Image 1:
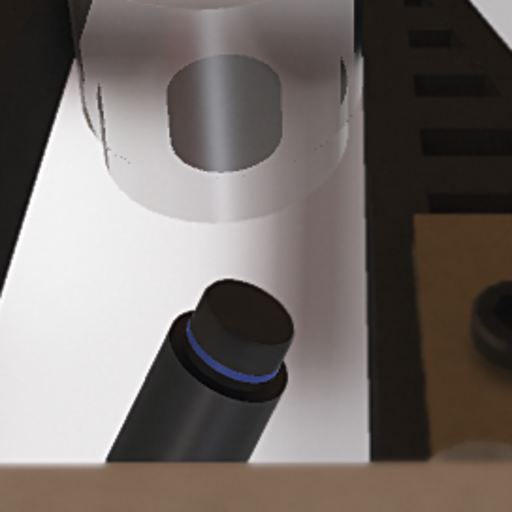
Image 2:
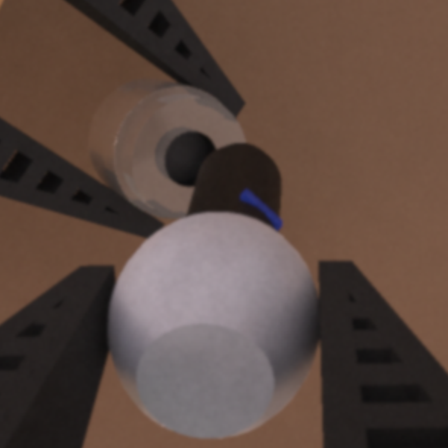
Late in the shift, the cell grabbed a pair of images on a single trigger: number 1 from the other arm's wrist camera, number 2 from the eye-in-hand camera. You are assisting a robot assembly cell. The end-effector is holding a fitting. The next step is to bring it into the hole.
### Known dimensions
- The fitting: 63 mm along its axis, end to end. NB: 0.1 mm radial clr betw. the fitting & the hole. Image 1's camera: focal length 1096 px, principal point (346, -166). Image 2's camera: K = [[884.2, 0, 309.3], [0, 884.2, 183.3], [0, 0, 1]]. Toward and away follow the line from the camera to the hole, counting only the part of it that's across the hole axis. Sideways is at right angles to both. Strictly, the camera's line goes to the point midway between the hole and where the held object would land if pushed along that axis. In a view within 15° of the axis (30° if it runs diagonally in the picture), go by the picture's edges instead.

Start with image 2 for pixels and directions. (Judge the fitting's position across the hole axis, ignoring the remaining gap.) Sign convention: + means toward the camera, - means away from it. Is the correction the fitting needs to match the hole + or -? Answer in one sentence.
The correction is -.
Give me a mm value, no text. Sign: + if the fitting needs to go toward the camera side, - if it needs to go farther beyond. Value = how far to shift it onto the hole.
-1.1
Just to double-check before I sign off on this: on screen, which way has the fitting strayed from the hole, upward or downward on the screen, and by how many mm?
Upward, 1.9 mm
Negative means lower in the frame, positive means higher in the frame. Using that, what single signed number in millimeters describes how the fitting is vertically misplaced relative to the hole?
+1.9 mm
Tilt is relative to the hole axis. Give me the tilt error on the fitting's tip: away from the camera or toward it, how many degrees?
Away from the camera, 22.0°
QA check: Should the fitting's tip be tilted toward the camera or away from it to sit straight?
The tip should be tilted 22.0° toward the camera.
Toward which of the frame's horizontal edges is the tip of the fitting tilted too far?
Toward the top edge
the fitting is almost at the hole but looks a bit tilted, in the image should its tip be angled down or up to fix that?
its tip should be angled down.
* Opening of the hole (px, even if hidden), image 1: (226, 133)
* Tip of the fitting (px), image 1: (250, 310)
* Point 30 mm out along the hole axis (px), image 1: (238, 340)
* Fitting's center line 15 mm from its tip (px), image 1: (194, 423)
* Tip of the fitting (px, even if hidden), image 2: (241, 171)
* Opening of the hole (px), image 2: (191, 159)
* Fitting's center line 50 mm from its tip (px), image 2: (216, 319)
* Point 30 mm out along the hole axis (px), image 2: (257, 190)
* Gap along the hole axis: 23.8 mm
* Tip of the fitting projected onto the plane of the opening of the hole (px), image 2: (191, 148)
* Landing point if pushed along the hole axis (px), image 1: (241, 142)
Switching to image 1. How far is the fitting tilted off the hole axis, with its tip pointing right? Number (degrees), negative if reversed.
27.5
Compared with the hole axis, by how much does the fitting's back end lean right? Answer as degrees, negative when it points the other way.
-27.5
